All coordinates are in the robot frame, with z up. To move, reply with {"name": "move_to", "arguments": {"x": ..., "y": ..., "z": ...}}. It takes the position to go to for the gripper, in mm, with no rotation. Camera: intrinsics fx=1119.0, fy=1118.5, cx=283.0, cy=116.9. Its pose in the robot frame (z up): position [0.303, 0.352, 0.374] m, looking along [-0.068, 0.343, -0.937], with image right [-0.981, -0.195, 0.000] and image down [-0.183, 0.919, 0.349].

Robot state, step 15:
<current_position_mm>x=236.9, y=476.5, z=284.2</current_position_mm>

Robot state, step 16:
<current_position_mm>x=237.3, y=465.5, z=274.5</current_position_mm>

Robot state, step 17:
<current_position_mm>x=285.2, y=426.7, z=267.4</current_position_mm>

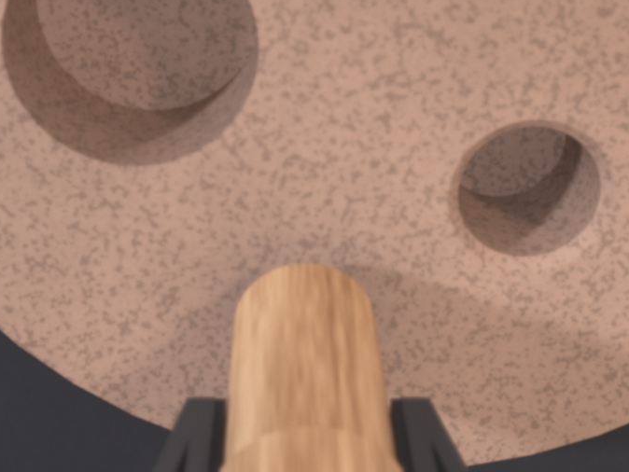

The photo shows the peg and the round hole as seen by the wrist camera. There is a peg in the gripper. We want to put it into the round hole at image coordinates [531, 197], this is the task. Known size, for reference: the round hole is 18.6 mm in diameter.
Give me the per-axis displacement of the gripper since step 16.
x=47.9, y=-38.8, z=-7.1

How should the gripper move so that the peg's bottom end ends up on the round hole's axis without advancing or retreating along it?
{"name": "move_to", "arguments": {"x": 259.6, "y": 405.4, "z": 267.4}}

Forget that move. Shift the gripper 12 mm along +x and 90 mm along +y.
{"name": "move_to", "arguments": {"x": 297.2, "y": 516.7, "z": 267.4}}
